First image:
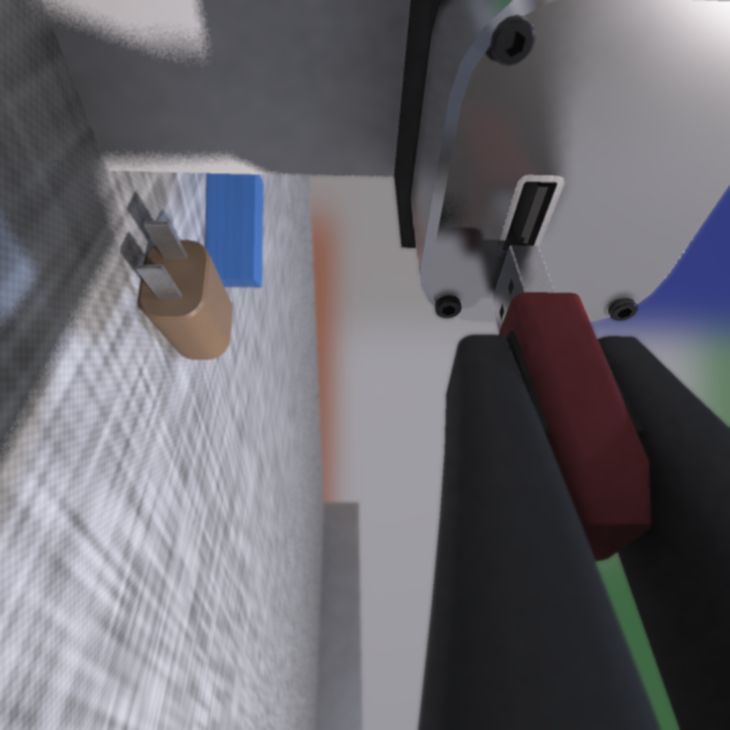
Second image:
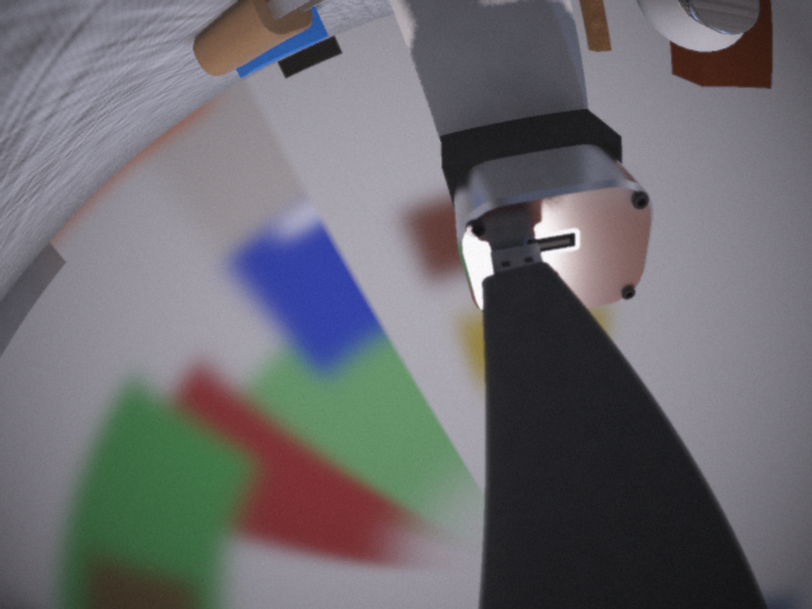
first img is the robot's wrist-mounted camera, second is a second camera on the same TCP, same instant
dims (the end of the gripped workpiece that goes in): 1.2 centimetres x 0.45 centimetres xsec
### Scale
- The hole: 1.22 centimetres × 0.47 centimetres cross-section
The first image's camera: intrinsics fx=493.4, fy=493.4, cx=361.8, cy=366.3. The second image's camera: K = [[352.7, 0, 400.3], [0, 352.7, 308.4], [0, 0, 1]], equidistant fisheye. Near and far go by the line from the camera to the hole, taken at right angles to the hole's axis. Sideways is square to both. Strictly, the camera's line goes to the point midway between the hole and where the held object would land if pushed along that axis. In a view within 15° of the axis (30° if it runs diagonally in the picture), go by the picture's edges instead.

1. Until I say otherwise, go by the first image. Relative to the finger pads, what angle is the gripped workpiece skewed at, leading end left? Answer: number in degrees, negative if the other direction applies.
0
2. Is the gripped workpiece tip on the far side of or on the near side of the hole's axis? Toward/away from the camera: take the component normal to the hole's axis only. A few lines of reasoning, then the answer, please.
The first image: leading end at (513, 275), hole at (527, 219)
The second image: leading end at (514, 253), hole at (552, 243)
Let g be the gap along the axis, d the offset away from the first image's camera, and s the offset to the right in the first image
s ≈ -4.5 mm
In the first image it looks 7.1 mm out along the axis: 0.63 g + 0.77 d + 0.04 s = 7.1
In the second image it looks -9.5 mm across the axis (right is positive): -0.96 d + 0.27 s = -9.5
Solving: g = 1.0 mm, d = 8.6 mm
=> far side
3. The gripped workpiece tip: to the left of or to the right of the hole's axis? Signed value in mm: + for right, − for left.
-4.5
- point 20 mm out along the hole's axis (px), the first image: (565, 318)
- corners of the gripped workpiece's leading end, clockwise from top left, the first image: (509, 244), (538, 245), (516, 302), (490, 301)
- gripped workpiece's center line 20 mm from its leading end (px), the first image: (543, 374)
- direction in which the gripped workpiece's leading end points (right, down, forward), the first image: [-0.02, -0.79, 0.62]
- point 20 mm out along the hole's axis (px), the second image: (573, 303)
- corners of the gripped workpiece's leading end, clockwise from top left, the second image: (488, 251), (537, 242), (539, 256), (491, 265)
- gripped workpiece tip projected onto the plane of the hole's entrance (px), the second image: (513, 251)
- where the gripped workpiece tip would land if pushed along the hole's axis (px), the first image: (511, 270)
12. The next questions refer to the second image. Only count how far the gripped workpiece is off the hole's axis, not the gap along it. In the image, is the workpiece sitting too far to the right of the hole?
No
